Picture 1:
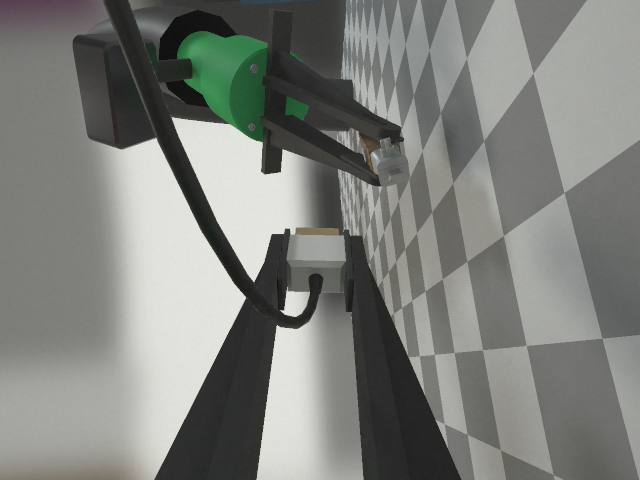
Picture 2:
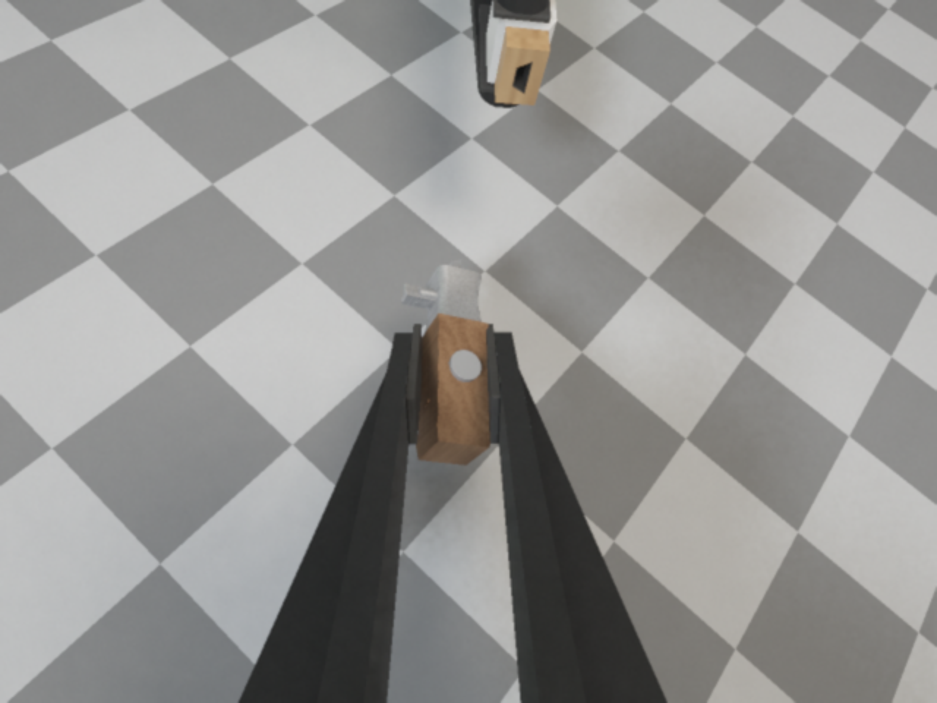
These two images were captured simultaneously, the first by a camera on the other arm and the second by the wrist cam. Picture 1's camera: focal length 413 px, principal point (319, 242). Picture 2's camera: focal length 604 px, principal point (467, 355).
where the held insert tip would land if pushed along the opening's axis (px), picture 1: (409, 210)
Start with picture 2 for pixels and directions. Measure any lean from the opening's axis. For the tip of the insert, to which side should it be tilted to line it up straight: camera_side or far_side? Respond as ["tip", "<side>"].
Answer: ["tip", "camera_side"]
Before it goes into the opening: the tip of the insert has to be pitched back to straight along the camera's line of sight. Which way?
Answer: Toward the lens
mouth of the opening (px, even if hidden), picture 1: (317, 239)
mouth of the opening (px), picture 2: (521, 77)
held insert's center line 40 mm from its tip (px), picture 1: (376, 144)
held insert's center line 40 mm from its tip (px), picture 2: (452, 417)
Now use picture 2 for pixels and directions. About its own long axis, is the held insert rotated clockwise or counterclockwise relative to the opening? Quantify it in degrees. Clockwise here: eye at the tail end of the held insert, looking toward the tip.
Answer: clockwise, 15.9 degrees
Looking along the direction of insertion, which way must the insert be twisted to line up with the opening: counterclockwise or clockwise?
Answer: counterclockwise
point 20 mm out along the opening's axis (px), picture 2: (525, 150)
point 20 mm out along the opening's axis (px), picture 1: (317, 212)
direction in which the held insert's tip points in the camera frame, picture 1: [0.09, 0.53, -0.85]
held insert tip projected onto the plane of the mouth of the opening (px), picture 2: (453, 168)
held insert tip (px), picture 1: (396, 176)
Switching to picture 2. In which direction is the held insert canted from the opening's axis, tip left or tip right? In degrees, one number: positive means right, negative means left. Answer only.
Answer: -0.8
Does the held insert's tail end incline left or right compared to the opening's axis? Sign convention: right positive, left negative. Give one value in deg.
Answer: 0.8
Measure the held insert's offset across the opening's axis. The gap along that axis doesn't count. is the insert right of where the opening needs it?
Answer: no
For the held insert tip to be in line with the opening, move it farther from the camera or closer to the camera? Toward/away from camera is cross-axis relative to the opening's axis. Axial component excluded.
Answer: closer
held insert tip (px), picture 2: (452, 266)
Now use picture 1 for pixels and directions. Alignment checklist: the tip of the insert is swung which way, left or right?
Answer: right
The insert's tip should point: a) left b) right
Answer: a
